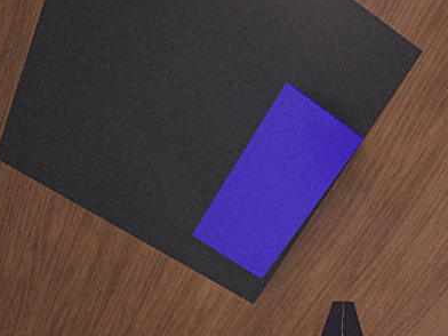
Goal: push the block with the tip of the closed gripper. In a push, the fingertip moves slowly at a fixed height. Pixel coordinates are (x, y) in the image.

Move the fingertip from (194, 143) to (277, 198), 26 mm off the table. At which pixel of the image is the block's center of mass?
(278, 184)

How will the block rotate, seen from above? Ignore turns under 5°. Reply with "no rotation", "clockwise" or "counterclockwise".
counterclockwise
